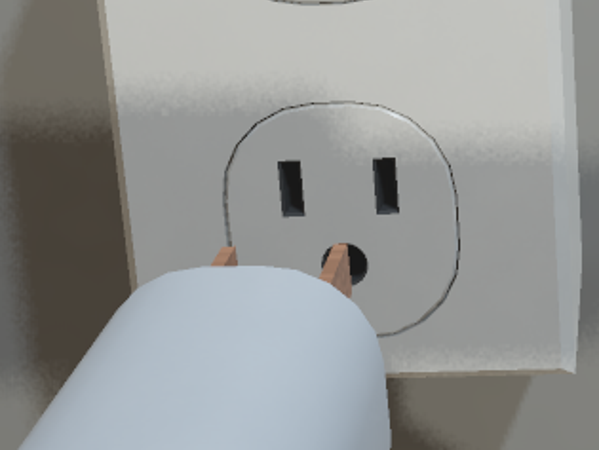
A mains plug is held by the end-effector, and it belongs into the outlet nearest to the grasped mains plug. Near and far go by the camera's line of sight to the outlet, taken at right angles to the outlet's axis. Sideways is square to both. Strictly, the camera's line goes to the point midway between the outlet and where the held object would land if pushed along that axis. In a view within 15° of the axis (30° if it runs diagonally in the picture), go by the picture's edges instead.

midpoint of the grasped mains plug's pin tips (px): [293, 307]
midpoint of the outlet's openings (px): [341, 223]
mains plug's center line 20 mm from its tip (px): [243, 416]
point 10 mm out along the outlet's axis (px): [324, 253]
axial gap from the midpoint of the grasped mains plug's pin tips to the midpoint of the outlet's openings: 24 mm
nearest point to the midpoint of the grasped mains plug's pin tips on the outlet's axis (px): [296, 300]
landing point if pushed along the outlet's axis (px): [338, 229]
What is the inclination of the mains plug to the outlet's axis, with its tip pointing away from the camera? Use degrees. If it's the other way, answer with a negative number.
-5
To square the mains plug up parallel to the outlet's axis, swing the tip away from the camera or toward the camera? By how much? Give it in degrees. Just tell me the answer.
away, 5°
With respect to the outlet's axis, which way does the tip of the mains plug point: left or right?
left
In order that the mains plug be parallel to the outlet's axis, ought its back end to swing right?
no
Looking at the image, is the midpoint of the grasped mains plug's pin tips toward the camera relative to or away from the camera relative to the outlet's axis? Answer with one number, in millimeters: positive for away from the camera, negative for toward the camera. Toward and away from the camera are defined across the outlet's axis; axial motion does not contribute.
1
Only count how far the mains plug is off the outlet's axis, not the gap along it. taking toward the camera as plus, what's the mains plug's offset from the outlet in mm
-1 mm
